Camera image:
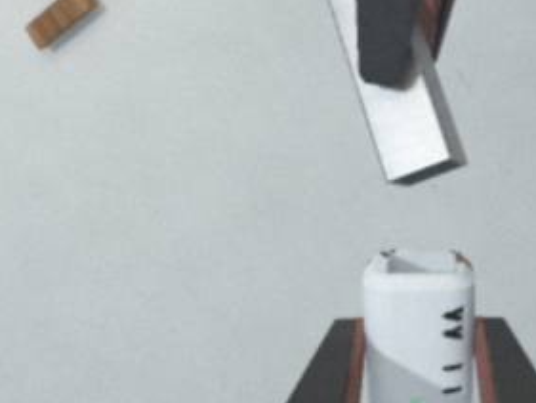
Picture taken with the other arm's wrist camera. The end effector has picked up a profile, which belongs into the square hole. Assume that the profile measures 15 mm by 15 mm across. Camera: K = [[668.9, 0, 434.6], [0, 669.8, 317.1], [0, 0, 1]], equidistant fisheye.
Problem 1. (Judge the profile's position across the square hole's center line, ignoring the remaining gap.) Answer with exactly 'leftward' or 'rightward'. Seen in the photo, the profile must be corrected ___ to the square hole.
leftward
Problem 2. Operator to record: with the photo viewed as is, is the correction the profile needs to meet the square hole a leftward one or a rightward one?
Leftward
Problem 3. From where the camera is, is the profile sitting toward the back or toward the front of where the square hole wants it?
front
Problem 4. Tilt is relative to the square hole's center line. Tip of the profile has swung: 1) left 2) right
2
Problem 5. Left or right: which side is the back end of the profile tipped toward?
Left
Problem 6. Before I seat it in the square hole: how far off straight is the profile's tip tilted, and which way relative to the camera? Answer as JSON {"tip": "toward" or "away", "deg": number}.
{"tip": "toward", "deg": 20}
